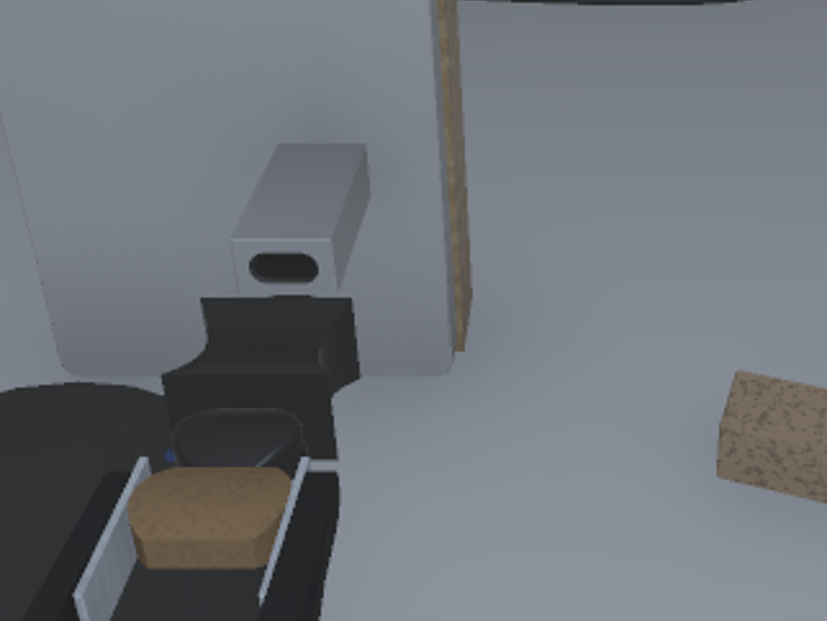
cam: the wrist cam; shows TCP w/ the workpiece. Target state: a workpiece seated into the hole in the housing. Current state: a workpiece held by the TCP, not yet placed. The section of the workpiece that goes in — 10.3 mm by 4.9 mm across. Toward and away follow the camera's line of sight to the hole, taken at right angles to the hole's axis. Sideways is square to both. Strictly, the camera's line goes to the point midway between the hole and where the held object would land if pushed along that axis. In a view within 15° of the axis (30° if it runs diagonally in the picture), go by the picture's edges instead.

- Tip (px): (293, 307)
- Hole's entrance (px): (283, 268)
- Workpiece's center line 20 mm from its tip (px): (260, 394)
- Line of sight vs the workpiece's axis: 40°
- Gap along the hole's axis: 10.0 mm
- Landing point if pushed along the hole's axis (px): (307, 270)
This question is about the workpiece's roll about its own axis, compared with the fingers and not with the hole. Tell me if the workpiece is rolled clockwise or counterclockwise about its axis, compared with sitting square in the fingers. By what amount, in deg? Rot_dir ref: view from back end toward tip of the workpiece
0°
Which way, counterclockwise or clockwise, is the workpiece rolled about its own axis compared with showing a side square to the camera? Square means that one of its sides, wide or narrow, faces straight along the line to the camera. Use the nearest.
Counterclockwise
